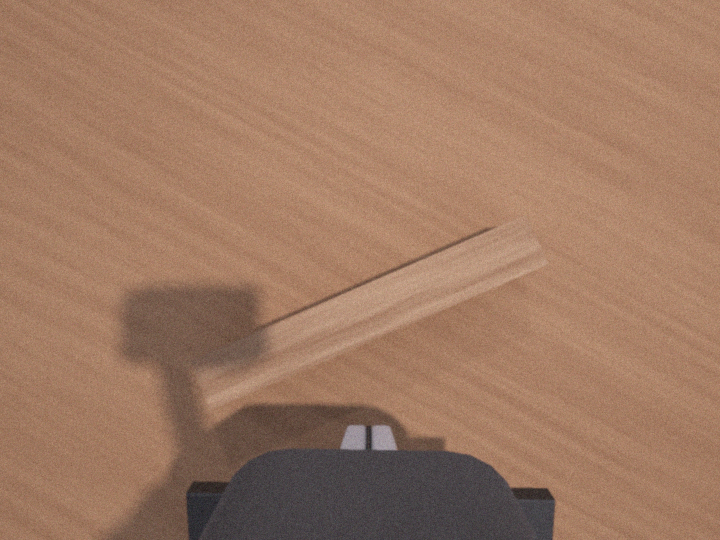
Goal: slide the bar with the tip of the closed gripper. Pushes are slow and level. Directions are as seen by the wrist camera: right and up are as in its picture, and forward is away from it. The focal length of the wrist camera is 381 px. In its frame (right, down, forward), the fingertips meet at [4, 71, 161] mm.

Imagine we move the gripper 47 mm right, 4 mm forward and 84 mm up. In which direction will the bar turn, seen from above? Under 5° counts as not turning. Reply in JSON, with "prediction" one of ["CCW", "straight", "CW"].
{"prediction": "CCW"}

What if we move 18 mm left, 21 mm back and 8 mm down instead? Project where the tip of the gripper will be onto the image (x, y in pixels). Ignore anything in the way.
[321, 482]
